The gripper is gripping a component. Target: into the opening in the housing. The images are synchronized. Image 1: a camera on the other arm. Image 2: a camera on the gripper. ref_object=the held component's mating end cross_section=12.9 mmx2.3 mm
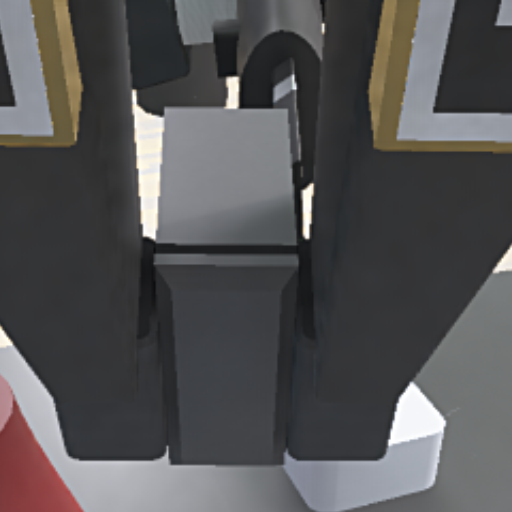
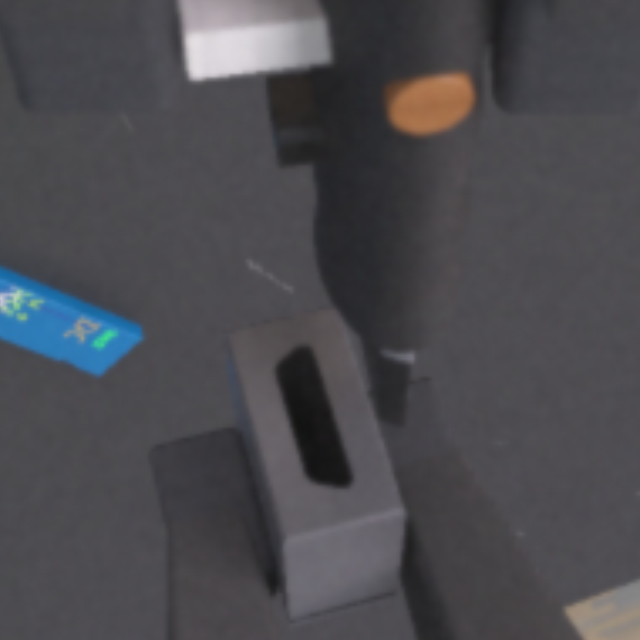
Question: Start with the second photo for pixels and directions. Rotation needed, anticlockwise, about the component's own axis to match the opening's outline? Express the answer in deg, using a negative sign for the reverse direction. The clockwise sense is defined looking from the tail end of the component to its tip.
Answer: 6

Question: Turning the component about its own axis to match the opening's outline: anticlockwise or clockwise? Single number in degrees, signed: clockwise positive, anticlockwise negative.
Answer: -6

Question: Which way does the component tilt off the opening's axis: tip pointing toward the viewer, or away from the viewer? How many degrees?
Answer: 0 degrees

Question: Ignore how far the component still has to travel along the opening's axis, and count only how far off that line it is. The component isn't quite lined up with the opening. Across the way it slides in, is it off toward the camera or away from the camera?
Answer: away

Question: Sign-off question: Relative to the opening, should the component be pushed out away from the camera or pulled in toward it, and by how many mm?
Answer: In toward the camera, 4 mm
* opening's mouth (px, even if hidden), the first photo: (226, 217)
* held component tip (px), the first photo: (292, 219)
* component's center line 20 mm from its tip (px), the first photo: (285, 114)
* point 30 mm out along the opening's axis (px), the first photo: (225, 64)
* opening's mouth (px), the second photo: (311, 417)
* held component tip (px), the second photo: (379, 366)
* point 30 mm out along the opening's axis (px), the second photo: (305, 229)
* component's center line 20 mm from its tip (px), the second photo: (386, 242)
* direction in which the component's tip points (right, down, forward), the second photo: [-0.02, 0.47, 0.88]
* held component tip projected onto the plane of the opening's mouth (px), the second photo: (378, 381)
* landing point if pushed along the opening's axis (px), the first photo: (293, 236)

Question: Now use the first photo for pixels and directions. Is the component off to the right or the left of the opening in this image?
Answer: The right
